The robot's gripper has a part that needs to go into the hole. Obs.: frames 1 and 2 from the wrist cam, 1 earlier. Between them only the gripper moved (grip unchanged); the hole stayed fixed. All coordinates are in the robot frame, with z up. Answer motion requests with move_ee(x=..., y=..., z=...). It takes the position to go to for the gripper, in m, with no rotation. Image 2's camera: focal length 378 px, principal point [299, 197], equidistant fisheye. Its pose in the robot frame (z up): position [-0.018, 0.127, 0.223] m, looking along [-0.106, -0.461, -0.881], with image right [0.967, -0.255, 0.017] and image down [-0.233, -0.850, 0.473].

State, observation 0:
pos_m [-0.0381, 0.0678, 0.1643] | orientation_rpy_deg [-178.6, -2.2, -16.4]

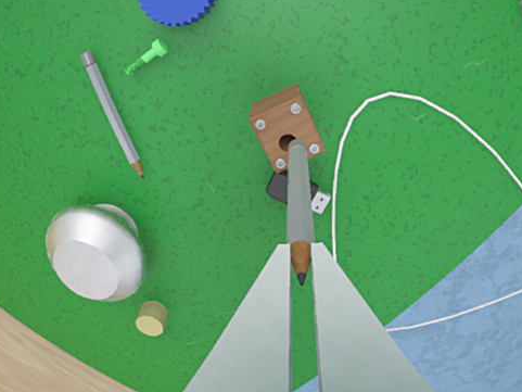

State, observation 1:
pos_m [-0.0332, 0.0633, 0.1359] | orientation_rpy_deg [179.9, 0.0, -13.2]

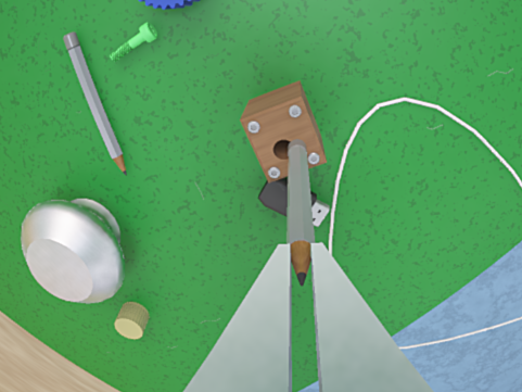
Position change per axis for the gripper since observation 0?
[0.0049, -0.0045, -0.0284]
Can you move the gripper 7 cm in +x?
move_ee(x=0.0368, y=0.0633, z=0.1359)
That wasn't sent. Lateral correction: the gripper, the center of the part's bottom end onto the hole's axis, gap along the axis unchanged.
move_ee(x=-0.0402, y=0.0633, z=0.1359)
